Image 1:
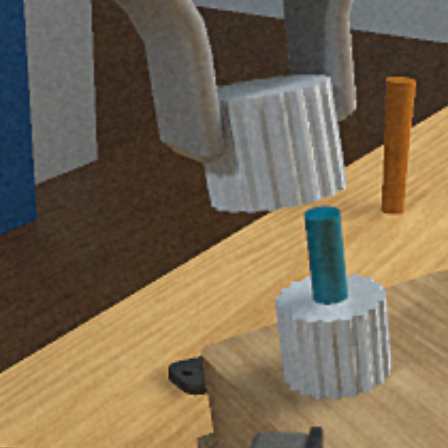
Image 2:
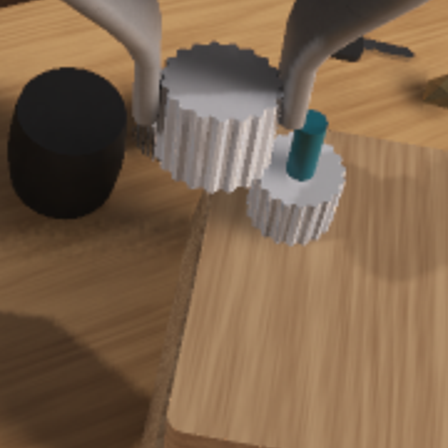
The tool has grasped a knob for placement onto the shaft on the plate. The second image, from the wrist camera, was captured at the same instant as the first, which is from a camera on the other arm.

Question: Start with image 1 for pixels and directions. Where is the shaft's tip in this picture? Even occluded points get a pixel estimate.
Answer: [322, 213]
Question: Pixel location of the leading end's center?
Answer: [279, 194]
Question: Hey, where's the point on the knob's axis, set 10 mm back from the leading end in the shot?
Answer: [269, 136]
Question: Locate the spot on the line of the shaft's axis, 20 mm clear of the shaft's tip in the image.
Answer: [312, 118]
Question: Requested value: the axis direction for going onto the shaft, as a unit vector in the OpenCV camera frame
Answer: [0.04, 0.87, 0.49]
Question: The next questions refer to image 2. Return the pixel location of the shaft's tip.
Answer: [312, 122]
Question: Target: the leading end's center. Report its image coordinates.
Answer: [212, 150]
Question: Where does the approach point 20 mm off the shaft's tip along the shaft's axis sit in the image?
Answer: [326, 64]
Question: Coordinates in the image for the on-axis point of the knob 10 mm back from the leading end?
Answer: [217, 113]
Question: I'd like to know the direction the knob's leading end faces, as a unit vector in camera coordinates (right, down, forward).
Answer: [-0.07, 0.74, 0.67]
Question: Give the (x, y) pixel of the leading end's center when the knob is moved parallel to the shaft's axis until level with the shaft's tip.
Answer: [206, 199]
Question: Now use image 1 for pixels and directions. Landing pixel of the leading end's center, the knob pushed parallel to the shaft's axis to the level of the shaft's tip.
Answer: [290, 286]
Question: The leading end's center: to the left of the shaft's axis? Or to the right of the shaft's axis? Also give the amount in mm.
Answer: 7.5 mm left
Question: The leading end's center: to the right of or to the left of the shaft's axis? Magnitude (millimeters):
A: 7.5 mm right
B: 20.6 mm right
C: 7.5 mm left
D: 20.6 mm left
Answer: C
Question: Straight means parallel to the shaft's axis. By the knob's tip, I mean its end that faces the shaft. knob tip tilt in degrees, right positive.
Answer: 3.6
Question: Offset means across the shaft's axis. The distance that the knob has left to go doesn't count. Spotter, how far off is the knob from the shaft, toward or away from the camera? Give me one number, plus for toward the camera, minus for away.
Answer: +32.8 mm
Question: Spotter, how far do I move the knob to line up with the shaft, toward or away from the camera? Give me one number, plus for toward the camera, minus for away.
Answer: -32.8 mm
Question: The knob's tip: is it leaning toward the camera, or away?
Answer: toward
